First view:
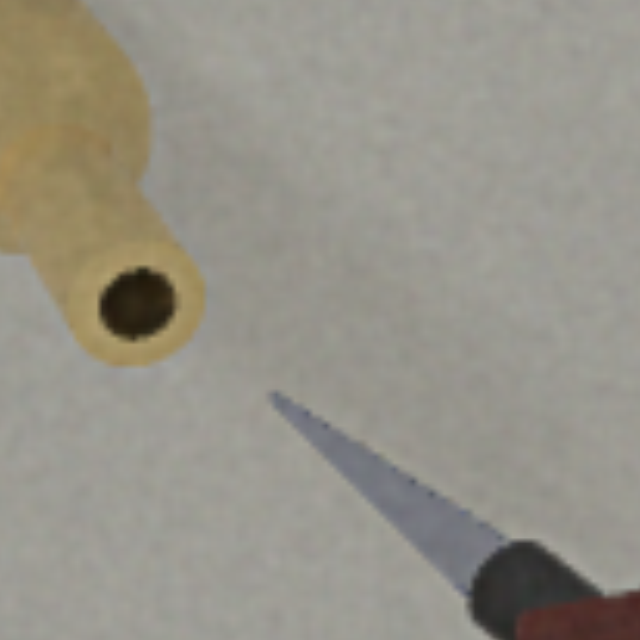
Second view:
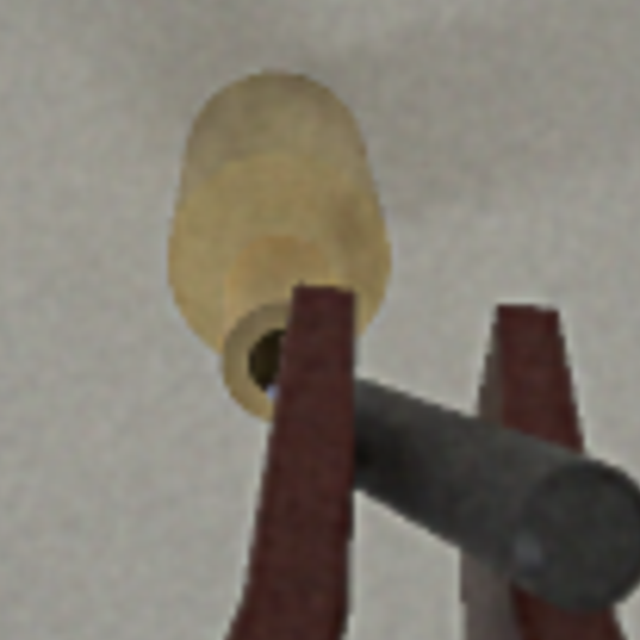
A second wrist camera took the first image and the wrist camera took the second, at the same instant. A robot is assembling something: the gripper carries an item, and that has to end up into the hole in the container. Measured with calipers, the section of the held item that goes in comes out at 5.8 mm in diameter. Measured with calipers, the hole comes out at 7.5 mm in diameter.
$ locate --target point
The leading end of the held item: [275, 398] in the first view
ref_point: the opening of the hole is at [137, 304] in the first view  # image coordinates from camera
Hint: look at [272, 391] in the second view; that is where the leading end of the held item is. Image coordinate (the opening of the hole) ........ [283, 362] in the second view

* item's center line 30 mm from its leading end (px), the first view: [489, 568]
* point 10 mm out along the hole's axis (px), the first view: [166, 348]
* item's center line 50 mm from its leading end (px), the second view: [393, 447]
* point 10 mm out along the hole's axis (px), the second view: [284, 389]
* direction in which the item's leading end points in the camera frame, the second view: [-0.22, 0.08, 0.97]
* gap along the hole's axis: 29.2 mm
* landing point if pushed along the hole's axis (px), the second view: [271, 313]
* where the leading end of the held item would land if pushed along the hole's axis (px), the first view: [180, 264]
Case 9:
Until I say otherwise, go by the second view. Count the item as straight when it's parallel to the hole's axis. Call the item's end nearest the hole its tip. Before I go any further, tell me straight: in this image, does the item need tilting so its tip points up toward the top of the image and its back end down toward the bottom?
Yes
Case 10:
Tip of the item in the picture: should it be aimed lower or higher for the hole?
higher
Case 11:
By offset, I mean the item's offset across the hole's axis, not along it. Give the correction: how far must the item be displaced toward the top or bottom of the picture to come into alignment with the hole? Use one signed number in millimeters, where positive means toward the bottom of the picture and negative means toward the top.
+5.3 mm
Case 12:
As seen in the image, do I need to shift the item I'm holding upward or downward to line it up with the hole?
downward
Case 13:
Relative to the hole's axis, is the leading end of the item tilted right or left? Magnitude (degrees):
left, 10°
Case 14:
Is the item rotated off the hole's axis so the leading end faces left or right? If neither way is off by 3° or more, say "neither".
left
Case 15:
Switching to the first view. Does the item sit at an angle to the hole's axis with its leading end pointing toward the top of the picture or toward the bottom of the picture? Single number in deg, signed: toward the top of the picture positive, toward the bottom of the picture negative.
+4
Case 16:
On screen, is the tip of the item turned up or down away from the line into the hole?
up
